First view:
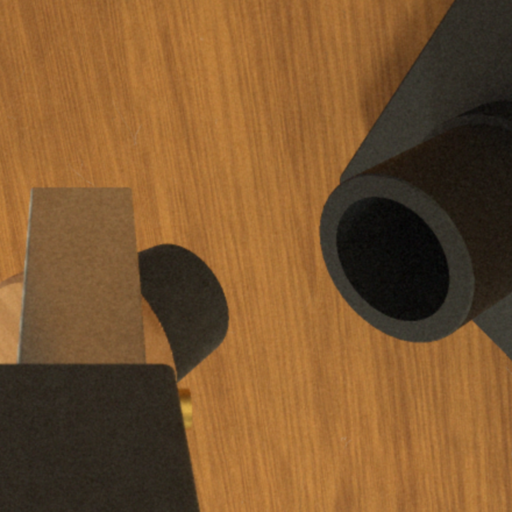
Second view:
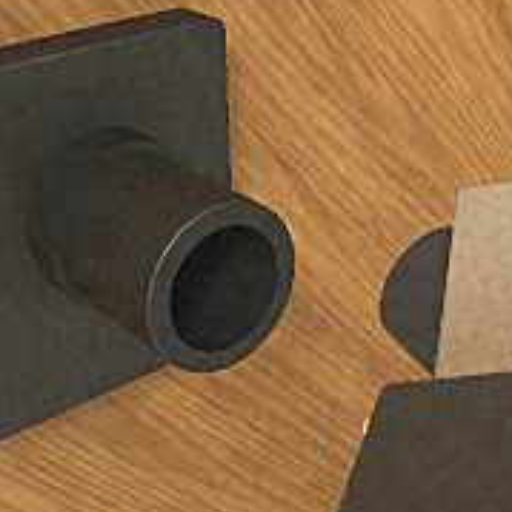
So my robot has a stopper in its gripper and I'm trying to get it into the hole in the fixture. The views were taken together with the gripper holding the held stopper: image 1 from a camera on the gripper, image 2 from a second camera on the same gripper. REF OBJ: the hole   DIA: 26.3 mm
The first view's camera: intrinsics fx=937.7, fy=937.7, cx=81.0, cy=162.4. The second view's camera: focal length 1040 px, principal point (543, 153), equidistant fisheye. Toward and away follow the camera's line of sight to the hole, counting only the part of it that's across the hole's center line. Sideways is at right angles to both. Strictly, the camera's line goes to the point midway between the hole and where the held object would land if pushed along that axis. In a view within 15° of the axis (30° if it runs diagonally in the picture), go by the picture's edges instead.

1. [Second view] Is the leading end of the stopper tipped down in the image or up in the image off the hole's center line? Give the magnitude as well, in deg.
Up, 8°

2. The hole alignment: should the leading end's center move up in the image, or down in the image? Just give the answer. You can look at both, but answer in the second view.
Down

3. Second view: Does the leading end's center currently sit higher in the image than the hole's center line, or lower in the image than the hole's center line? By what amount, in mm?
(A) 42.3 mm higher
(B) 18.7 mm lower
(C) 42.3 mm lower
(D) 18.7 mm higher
D

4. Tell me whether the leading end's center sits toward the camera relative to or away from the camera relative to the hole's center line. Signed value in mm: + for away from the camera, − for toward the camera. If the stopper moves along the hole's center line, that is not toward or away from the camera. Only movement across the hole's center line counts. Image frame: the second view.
5.6

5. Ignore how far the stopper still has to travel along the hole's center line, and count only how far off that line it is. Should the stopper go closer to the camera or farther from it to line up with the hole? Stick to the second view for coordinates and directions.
Closer
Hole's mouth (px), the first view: (389, 259)
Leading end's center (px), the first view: (181, 299)
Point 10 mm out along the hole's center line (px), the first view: (357, 277)
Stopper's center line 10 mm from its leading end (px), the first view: (146, 319)
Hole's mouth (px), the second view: (225, 289)
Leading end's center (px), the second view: (430, 284)
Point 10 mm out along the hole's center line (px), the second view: (257, 309)
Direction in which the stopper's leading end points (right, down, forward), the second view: [-0.72, -0.40, 0.57]
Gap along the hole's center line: 38.2 mm
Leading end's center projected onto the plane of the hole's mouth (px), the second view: (289, 215)
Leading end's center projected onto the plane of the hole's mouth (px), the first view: (312, 231)

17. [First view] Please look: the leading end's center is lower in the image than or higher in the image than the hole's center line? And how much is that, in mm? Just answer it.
Higher, 12.4 mm

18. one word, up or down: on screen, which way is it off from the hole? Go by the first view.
up
